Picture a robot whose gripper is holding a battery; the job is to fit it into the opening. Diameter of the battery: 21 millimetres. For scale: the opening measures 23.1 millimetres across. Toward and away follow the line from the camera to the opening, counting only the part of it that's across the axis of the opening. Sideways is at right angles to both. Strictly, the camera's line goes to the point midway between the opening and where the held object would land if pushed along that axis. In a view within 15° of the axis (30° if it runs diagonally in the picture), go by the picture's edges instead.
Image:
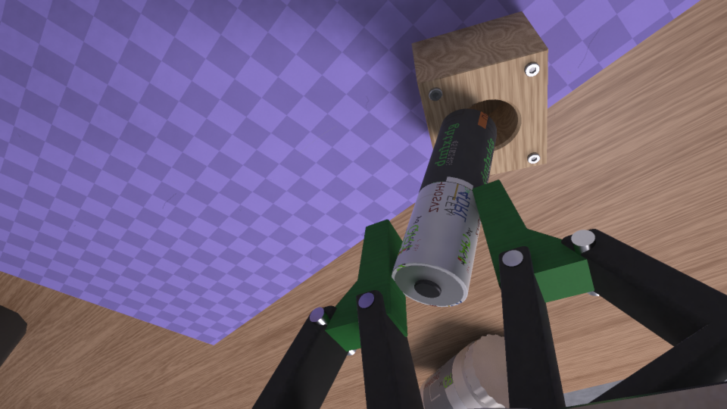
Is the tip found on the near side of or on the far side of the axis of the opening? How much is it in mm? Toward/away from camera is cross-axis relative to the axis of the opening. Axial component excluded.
4 mm to the near side
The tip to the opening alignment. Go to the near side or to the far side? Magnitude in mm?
4 mm to the far side
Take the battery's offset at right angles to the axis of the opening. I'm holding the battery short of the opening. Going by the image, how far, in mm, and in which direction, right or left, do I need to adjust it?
7 mm, right
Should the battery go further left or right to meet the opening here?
right
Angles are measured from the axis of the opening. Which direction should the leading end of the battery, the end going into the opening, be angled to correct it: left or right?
left
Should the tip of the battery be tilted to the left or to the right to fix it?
The tip should be tilted to the left.
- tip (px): (468, 131)
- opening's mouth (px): (487, 127)
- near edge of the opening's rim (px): (480, 103)
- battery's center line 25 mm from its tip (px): (456, 175)
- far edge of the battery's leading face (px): (474, 152)
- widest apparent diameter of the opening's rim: 63 px
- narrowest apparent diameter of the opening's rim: 47 px
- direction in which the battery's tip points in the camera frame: [0.32, -0.72, 0.62]
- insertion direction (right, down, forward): [0.02, -0.71, 0.71]
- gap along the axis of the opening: 4 mm
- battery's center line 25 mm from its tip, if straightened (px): (480, 174)
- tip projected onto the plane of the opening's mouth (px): (466, 125)
